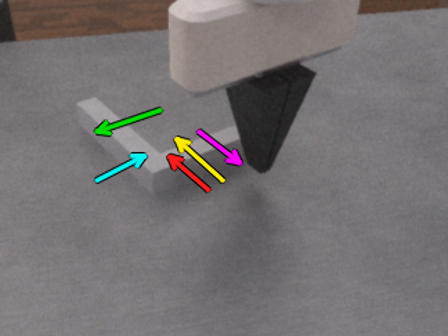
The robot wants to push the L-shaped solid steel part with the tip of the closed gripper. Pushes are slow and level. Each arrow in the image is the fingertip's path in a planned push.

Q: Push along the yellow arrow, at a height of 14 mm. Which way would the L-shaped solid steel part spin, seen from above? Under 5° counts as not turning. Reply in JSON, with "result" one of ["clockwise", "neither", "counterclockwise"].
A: {"result": "counterclockwise"}
